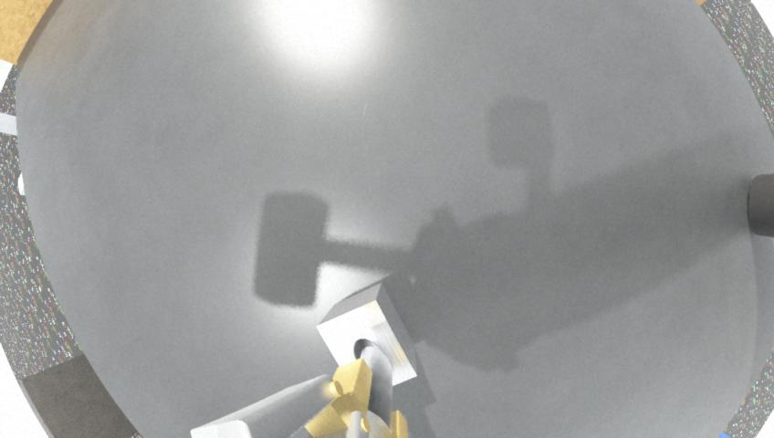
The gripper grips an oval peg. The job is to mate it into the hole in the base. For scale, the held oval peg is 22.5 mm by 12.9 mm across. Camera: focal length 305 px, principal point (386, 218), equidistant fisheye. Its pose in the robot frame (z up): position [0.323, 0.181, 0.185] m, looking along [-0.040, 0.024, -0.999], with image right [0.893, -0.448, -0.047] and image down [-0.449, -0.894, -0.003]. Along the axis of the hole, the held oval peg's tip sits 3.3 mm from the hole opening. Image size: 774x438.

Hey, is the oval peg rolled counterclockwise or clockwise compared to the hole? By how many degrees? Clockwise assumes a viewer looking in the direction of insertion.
Counterclockwise, 1 degree
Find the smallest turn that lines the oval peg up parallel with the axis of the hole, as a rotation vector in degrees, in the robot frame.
[-4, 1, 0]
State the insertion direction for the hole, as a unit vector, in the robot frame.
[0.00, 0.00, -1.00]
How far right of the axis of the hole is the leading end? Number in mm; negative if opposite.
4.2
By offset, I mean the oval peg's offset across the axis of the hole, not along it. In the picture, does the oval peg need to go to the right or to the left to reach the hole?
It needs to go to the left.
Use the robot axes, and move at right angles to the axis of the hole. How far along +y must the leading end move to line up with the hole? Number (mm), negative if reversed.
3.3
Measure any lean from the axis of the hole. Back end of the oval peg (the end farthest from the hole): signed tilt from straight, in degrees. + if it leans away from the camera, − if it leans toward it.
4°
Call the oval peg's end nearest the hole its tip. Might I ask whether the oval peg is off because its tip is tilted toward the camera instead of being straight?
Yes
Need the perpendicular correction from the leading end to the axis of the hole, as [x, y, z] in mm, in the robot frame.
[-2.7, 3.3, 0.0]
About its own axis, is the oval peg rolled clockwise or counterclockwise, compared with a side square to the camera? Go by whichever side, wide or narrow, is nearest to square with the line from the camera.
Counterclockwise
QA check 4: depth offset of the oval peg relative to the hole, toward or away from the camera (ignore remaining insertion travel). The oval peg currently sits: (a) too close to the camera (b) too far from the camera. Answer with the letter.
b
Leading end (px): (377, 364)
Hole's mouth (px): (369, 358)
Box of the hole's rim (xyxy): [354, 339, 385, 376]
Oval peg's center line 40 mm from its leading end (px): (371, 415)
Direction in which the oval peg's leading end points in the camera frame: [0.02, -0.07, 1.00]
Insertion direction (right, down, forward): [0.05, 0.00, 1.00]
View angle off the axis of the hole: 27 degrees
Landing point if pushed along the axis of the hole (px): (377, 361)
